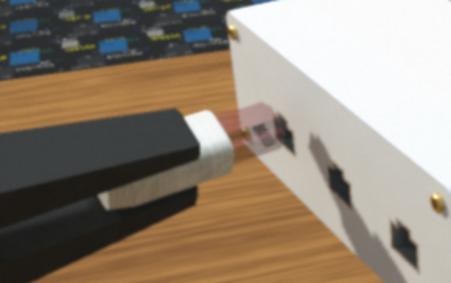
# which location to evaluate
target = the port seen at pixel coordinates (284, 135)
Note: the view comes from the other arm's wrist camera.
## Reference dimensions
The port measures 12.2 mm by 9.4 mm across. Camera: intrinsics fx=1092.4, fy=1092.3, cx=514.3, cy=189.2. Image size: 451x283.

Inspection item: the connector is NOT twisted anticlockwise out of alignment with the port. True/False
True

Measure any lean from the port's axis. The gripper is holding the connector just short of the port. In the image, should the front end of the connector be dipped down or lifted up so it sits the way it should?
down

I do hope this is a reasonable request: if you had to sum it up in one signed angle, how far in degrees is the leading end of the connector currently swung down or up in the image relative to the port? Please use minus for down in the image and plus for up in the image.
+2°

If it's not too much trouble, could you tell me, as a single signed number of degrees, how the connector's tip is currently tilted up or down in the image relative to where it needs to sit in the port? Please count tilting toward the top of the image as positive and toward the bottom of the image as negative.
+2°

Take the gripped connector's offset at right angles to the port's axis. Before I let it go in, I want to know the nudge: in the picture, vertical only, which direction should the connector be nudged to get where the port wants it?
Down

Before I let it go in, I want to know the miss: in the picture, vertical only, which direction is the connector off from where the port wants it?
Up

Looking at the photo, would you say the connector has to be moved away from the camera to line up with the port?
Yes
